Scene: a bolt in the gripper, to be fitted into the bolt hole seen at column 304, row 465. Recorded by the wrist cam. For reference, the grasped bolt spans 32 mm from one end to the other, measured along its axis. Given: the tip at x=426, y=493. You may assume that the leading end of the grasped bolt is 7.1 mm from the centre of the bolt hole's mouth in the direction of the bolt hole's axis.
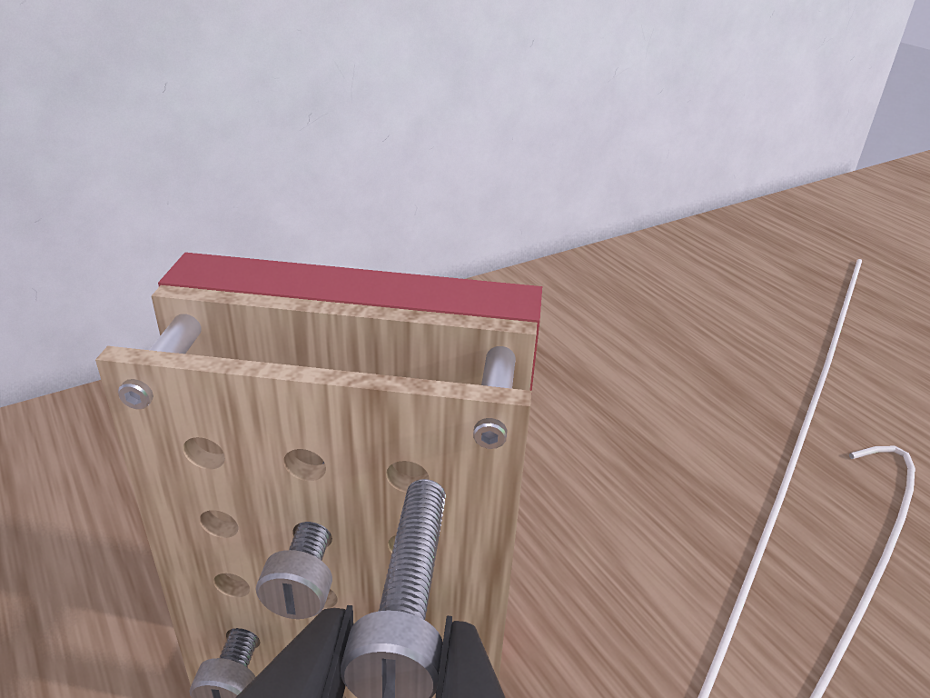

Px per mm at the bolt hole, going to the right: 6.2
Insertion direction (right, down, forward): [0.12, -0.57, 0.81]
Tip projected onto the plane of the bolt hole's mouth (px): x=433, y=460
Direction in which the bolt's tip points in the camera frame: [0.09, -0.50, 0.86]
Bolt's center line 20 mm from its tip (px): x=405, y=598
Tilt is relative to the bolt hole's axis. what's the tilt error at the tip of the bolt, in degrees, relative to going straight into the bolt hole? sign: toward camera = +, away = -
-5°
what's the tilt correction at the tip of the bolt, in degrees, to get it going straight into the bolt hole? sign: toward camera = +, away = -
+5°
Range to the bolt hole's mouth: 12.9 cm
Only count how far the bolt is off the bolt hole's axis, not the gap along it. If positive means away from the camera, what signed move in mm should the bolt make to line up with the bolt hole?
+9.4 mm
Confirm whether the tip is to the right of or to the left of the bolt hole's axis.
Right
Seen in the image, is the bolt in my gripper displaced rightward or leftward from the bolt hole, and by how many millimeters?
Rightward, 19.2 mm
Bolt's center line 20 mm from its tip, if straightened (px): x=401, y=606
